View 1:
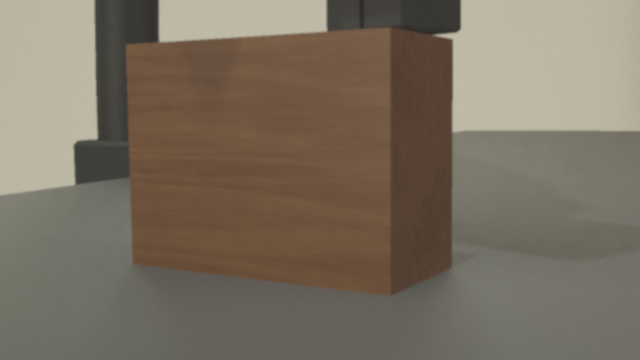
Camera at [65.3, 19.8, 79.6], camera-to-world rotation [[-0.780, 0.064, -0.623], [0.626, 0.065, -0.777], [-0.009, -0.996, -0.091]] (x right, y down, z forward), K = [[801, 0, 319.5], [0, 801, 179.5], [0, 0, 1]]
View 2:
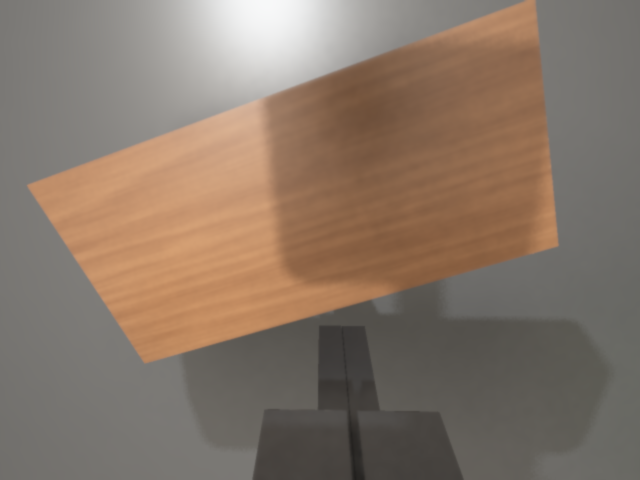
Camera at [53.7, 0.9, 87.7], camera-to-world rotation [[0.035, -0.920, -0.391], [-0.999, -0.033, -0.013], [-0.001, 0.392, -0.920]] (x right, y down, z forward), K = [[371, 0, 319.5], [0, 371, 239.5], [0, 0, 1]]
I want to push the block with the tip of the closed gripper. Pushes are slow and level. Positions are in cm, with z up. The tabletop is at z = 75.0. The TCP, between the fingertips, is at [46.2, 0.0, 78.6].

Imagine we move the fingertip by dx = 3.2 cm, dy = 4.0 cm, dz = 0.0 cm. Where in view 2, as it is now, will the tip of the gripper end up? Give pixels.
[197, 250]

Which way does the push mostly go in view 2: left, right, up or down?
left

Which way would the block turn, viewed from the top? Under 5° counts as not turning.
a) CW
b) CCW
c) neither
a
